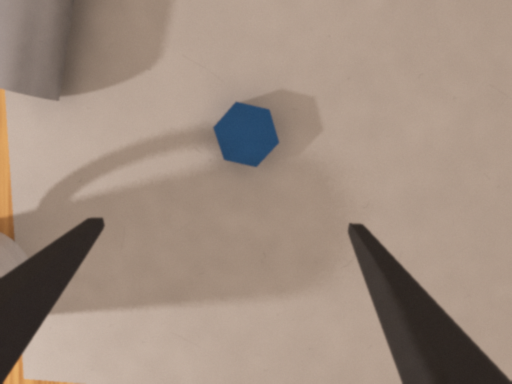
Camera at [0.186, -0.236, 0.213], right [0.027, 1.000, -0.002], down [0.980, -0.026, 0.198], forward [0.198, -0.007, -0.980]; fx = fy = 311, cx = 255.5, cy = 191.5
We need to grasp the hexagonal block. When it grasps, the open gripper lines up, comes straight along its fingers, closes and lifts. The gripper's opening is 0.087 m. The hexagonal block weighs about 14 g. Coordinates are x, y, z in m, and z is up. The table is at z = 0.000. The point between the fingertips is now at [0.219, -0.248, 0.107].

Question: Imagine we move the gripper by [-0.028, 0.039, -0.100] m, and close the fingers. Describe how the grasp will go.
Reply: A finger hits the hexagonal block on the way in.

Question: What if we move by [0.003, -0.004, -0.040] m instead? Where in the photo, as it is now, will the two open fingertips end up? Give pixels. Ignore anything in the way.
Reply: [136, 204] and [316, 208]

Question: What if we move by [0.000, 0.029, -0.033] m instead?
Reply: [201, 199] and [391, 203]

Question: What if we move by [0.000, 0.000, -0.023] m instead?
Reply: [130, 206] and [332, 211]

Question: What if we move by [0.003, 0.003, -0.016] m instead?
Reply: [131, 217] and [344, 221]

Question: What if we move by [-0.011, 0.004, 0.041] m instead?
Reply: [26, 225] and [420, 234]

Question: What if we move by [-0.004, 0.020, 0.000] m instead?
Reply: [160, 210] and [406, 216]

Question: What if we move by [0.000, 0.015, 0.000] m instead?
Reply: [144, 220] and [389, 226]
